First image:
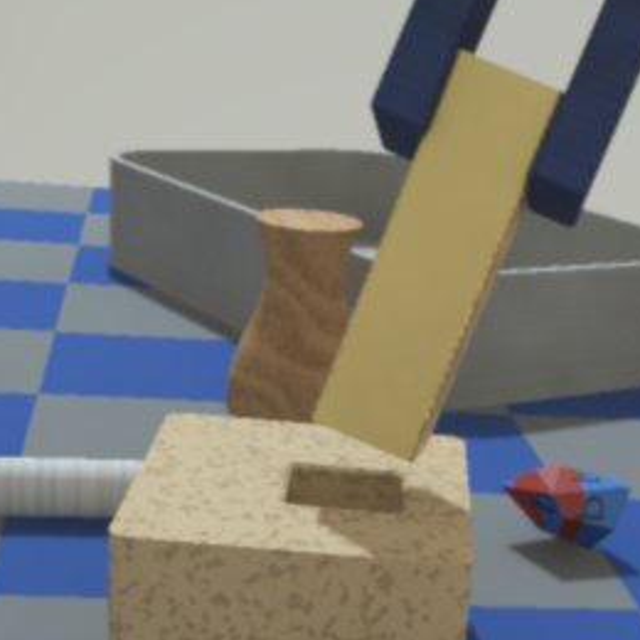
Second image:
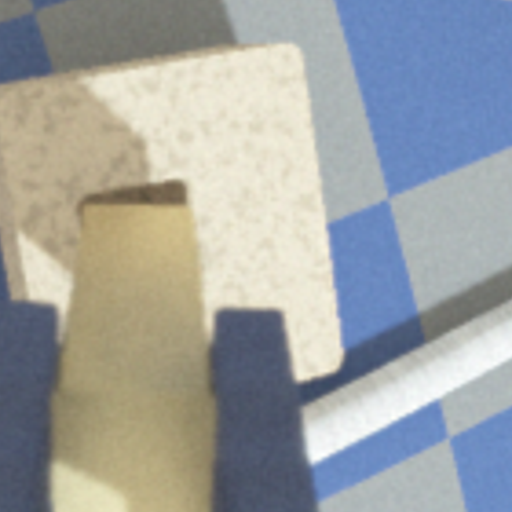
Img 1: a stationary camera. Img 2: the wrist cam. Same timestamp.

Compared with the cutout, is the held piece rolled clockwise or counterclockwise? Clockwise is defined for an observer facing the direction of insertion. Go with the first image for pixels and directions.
Clockwise
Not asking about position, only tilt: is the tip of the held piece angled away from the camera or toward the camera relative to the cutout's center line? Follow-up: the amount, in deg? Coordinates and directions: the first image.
Toward, 9 degrees
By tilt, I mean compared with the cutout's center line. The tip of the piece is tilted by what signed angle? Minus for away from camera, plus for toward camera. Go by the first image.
+9°
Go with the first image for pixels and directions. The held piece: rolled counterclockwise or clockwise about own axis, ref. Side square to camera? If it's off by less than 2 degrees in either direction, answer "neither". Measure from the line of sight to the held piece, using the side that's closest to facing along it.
Clockwise
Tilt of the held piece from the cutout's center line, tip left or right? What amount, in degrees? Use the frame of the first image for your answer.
Left, 17 degrees
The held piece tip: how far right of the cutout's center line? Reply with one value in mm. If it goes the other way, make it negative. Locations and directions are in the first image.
+3
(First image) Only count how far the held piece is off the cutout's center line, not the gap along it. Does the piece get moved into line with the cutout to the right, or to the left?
left
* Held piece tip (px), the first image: (369, 436)
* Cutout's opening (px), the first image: (345, 487)
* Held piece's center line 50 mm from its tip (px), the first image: (503, 103)
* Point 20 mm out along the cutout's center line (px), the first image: (355, 355)
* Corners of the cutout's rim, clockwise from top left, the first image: (292, 463), (403, 473), (402, 512), (283, 502)
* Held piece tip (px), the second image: (137, 256)
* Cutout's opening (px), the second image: (141, 242)
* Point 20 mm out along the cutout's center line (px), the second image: (180, 266)
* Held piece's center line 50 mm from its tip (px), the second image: (133, 441)
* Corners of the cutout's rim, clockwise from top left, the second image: (77, 198), (185, 176), (202, 283), (97, 308)
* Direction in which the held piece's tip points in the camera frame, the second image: [-0.04, -0.30, 0.95]
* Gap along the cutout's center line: 8 mm
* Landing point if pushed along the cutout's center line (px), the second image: (123, 247)
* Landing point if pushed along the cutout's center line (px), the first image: (364, 488)
